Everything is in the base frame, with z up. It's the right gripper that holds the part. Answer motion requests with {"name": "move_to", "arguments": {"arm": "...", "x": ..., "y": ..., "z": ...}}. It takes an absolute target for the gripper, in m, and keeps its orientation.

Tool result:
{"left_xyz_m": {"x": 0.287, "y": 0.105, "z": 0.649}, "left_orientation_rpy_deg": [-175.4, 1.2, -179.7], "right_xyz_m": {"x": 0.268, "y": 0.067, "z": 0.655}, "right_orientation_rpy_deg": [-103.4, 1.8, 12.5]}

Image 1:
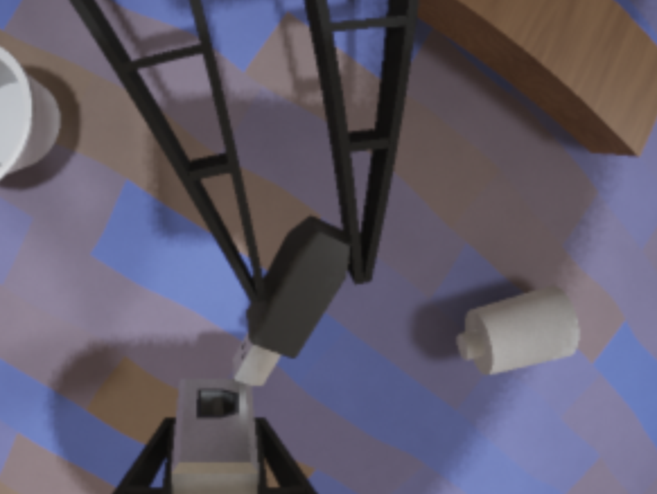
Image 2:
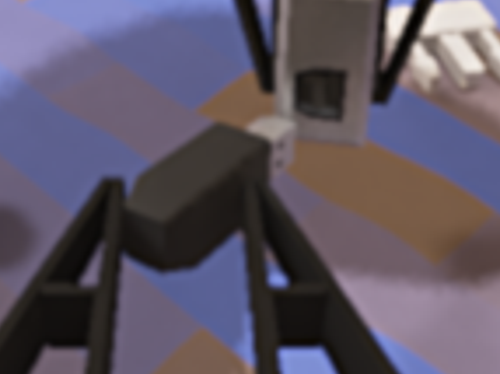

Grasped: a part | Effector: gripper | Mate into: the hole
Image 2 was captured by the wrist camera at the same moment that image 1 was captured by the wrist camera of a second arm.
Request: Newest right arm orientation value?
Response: [-103.4, 1.8, 12.5]

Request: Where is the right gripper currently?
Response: {"x": 0.268, "y": 0.067, "z": 0.655}
